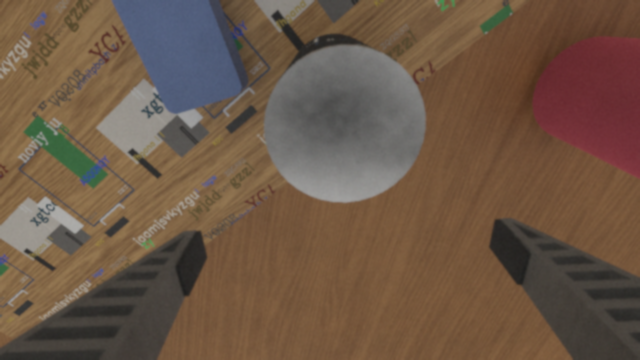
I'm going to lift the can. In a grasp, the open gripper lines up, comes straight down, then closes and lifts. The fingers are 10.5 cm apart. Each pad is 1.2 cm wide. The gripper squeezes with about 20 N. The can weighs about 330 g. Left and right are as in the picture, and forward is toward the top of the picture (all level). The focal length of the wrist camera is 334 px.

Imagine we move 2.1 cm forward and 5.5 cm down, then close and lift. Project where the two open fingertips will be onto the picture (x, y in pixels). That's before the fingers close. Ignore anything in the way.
[232, 140] and [448, 131]

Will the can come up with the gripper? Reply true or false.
true

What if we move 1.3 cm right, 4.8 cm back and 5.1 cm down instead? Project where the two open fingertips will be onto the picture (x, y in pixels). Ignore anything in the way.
[268, 257] and [453, 250]

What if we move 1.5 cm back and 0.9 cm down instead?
[217, 260] and [472, 251]
